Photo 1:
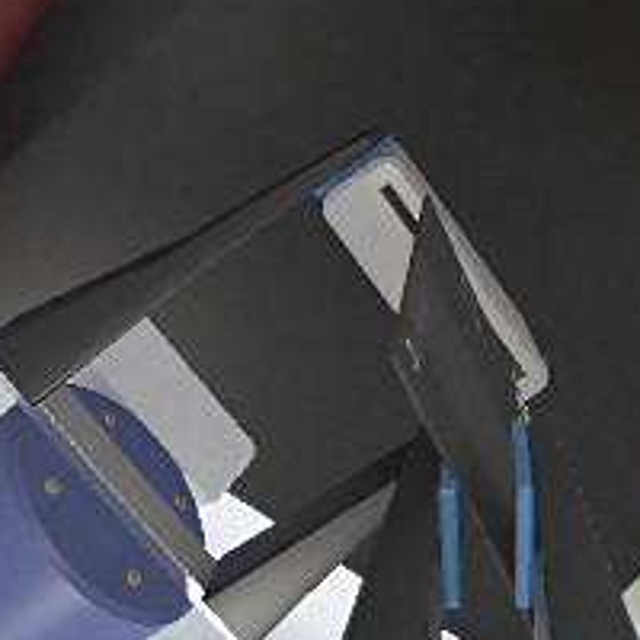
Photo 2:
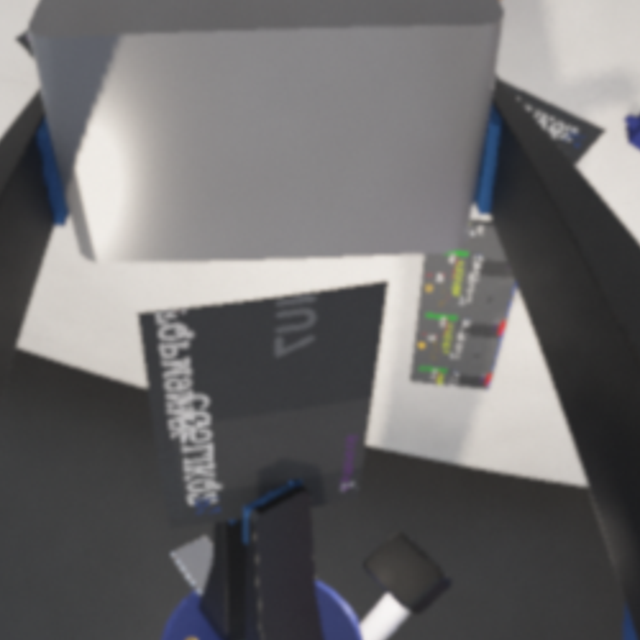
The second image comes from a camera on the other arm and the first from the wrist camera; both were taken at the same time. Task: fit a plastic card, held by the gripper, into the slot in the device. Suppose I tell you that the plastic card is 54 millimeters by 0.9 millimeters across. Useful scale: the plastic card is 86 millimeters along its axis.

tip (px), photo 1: (482, 313)
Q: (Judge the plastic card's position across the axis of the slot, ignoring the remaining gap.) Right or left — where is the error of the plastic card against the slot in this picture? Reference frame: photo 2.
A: Left
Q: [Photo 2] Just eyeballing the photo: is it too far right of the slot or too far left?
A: It's too far left.
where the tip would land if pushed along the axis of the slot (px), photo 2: (261, 192)
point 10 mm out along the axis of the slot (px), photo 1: (458, 294)
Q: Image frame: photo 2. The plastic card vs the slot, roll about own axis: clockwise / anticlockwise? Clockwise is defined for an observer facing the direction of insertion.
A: clockwise
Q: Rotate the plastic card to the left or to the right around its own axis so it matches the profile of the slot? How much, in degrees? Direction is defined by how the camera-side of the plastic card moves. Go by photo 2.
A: left, 10°
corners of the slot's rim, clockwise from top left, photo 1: (380, 189), (389, 183), (526, 375), (517, 381)
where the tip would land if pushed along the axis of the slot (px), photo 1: (471, 281)
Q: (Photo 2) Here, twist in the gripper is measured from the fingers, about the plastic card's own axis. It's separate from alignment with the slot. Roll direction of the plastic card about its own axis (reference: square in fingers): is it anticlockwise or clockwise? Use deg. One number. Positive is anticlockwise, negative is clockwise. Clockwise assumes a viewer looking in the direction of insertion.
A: +22
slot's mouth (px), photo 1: (455, 284)
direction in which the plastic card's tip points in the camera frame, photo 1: [-0.01, -0.48, 0.88]
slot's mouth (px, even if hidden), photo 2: (270, 205)
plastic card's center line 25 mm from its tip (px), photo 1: (482, 358)
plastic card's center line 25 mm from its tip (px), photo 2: (265, 376)
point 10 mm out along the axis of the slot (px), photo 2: (271, 243)
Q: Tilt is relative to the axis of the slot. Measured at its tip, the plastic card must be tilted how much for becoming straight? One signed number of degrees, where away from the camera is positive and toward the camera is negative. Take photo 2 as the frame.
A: -6°
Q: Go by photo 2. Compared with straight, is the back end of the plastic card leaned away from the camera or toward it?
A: Toward the camera
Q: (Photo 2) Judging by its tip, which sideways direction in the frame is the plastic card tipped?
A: Right
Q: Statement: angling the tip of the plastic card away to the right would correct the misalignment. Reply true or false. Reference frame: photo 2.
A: false
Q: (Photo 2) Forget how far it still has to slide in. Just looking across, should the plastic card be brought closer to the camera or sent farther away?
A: closer
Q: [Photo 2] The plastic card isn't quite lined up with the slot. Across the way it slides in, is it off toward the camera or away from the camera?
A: away
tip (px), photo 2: (265, 298)
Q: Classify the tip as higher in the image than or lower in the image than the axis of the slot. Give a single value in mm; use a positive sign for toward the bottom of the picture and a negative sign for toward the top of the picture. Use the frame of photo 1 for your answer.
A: -1
